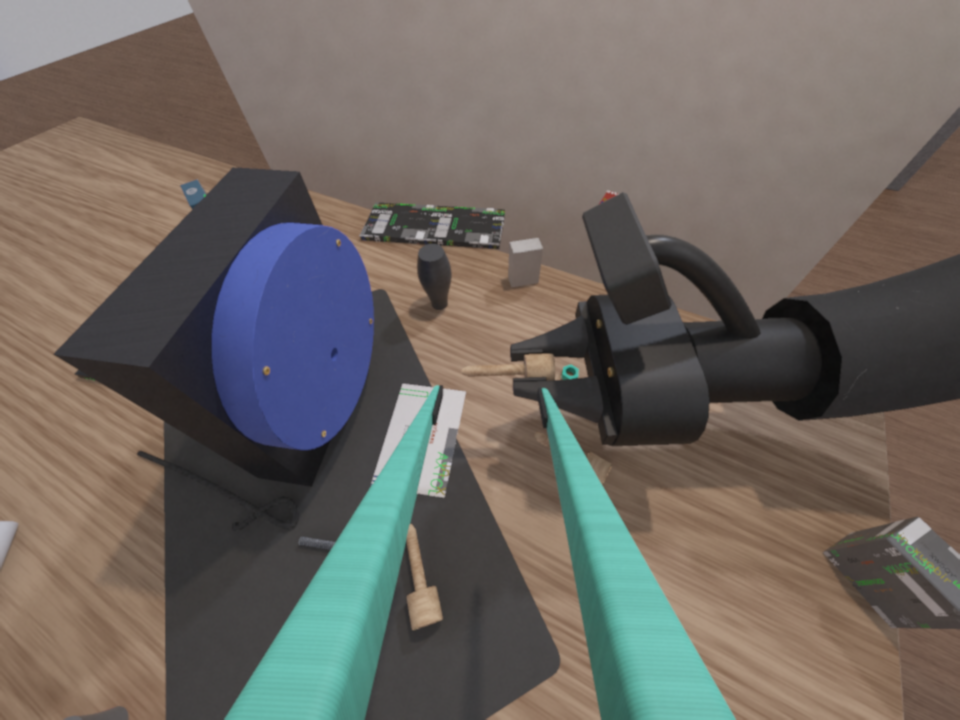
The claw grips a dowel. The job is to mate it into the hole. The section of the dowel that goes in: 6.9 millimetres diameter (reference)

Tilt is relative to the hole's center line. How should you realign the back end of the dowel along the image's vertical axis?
Tilt it down
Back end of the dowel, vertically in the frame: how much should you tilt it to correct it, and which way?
9°, down
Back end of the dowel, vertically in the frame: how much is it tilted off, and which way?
9°, up
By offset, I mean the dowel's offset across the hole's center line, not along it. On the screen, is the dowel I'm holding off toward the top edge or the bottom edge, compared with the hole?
bottom
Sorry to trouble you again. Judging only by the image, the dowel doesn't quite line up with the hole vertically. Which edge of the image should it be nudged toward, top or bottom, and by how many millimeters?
Top, 1.2 mm
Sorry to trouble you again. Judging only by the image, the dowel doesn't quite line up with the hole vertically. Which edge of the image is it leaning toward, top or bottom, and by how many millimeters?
Bottom, 1.2 mm
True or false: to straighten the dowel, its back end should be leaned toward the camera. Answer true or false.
true
